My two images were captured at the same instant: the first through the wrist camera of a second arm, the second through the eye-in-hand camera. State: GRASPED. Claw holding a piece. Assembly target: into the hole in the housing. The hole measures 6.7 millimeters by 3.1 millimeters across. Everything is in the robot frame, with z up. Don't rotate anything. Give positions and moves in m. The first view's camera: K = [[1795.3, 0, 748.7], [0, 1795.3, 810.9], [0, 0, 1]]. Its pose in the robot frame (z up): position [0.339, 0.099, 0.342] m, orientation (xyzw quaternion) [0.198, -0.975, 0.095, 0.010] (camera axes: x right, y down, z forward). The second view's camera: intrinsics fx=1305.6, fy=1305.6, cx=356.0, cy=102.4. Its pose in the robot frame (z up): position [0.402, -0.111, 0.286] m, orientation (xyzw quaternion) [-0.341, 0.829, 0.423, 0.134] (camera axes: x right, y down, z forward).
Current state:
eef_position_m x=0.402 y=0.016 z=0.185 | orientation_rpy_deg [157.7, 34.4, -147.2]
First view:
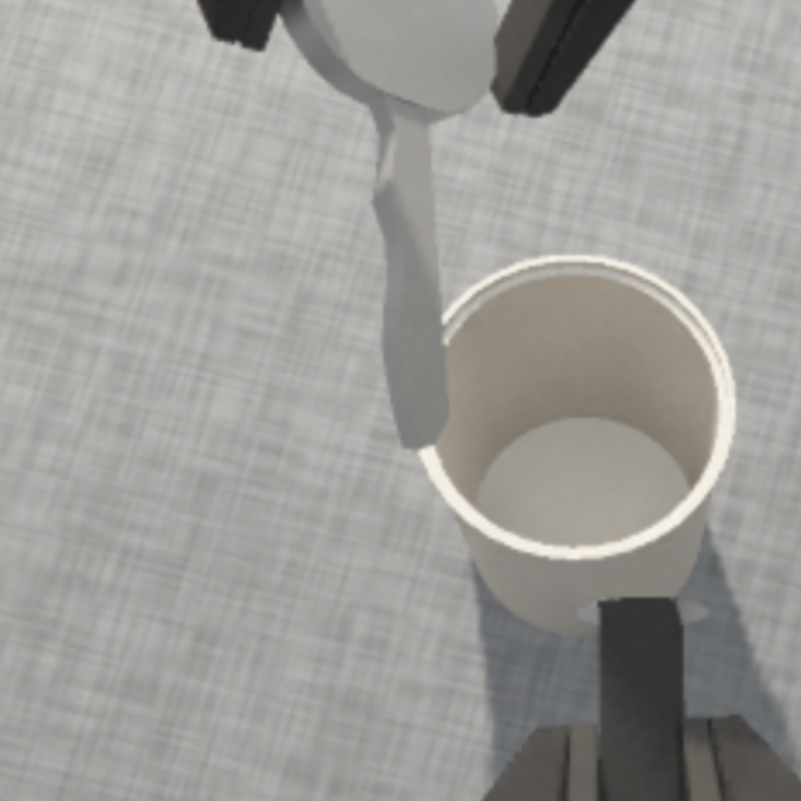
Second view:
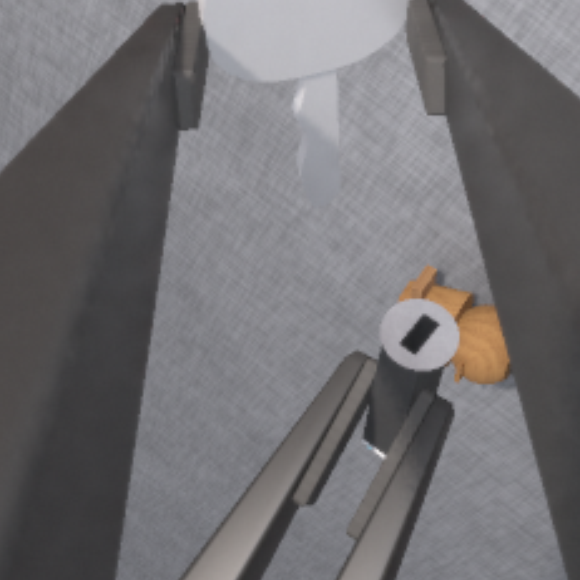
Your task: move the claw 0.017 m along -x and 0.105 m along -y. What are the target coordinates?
x=0.385 y=-0.089 z=0.185
